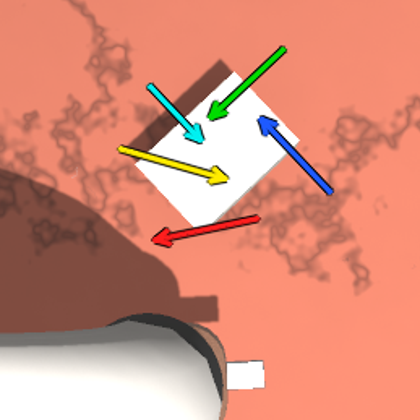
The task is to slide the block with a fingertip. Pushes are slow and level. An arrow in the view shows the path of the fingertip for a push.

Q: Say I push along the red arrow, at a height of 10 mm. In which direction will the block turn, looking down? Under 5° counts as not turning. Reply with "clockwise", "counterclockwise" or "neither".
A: clockwise
